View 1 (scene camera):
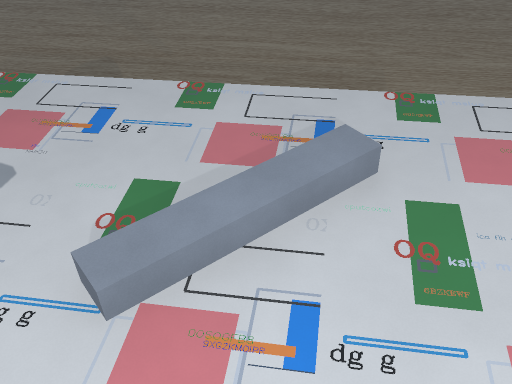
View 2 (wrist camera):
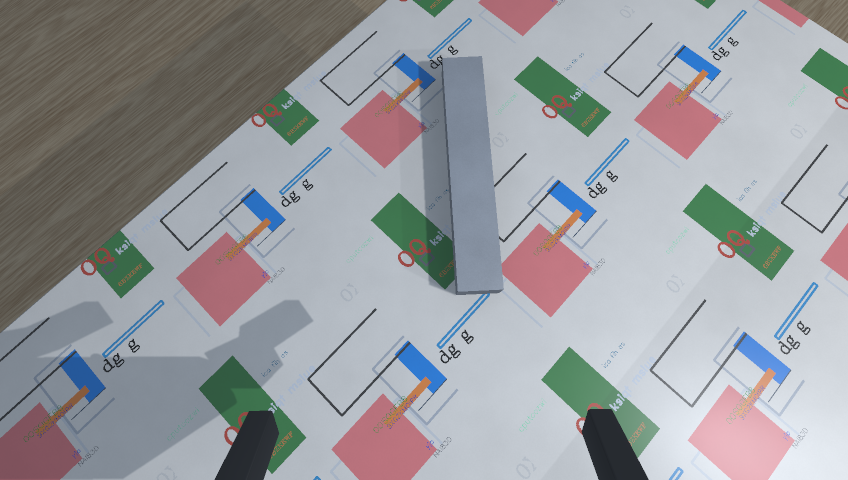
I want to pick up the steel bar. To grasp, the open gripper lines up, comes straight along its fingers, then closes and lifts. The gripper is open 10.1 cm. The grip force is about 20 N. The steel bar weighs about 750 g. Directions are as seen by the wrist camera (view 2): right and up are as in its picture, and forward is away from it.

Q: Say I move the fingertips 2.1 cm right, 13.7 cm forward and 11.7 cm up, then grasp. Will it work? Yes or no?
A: No
